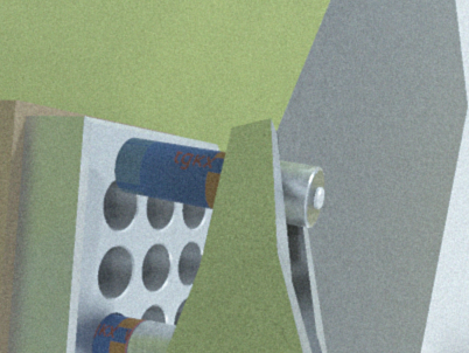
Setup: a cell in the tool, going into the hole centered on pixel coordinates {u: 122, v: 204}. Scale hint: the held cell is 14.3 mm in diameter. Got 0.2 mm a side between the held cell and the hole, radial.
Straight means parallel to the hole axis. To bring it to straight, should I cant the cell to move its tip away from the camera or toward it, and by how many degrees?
Tip away from the camera, 6°
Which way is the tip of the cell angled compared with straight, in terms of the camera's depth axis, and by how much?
Toward the camera, 6°
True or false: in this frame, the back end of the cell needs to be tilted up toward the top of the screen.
True
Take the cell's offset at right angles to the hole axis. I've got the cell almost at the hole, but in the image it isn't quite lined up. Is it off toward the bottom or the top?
top
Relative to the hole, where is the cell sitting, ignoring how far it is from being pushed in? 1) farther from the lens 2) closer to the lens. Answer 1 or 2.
2
